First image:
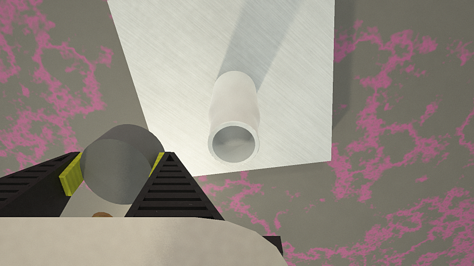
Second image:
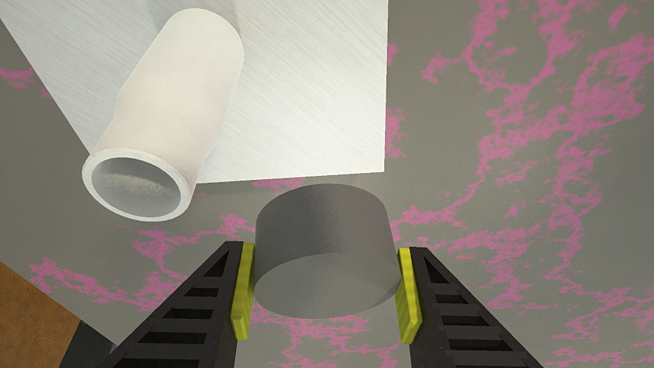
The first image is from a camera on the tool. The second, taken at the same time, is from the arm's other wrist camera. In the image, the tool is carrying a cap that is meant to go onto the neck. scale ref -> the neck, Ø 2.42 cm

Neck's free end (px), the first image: (233, 144)
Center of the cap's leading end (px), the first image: (133, 155)
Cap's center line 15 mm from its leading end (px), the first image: (117, 172)
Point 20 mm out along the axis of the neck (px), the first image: (233, 170)
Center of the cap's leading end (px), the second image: (321, 224)
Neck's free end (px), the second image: (137, 189)
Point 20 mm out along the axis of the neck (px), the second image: (103, 261)
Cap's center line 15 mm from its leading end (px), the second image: (328, 287)
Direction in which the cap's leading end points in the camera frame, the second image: [-0.09, -0.77, 0.63]
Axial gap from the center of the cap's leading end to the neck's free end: 8.7 mm
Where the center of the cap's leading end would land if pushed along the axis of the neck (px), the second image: (322, 196)
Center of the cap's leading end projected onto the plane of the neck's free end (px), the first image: (139, 144)
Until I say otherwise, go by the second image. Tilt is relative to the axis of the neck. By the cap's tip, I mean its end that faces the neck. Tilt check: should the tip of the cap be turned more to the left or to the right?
right
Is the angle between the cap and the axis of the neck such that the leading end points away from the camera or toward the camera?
Toward
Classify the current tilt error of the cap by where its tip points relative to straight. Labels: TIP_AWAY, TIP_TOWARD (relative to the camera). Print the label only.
TIP_TOWARD
